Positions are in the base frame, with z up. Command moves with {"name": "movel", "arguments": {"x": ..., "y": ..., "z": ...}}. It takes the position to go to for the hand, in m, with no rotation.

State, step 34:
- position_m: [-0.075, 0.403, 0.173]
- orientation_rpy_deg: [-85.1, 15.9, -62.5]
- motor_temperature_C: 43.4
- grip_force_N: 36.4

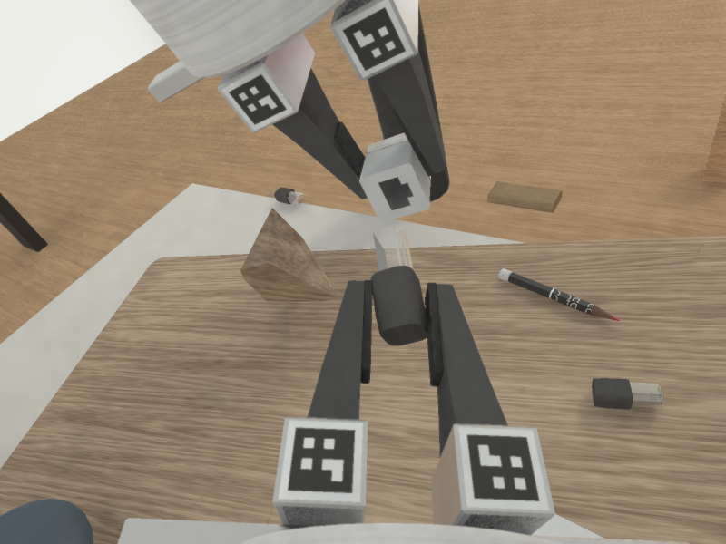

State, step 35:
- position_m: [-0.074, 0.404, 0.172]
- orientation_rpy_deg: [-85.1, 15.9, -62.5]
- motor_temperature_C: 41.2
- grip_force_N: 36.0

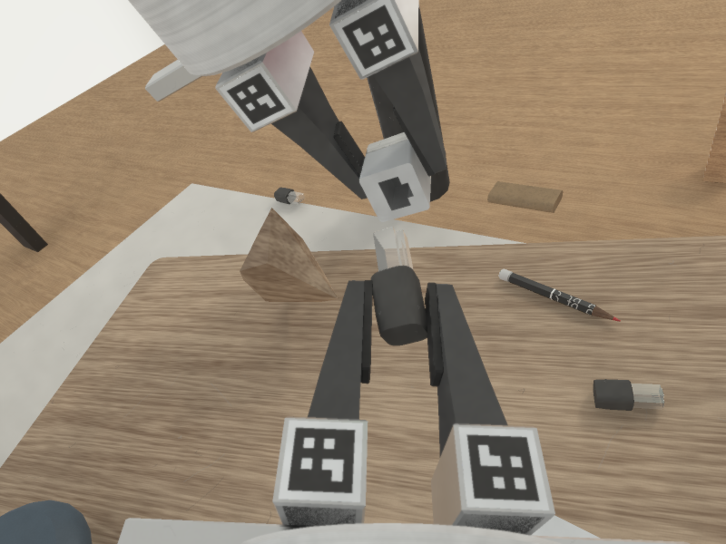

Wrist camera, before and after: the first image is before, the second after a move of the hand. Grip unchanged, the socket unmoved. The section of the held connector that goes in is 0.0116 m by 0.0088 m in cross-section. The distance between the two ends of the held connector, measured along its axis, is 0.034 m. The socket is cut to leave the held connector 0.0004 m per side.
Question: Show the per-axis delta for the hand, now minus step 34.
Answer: [0.001, 0.001, -0.001]
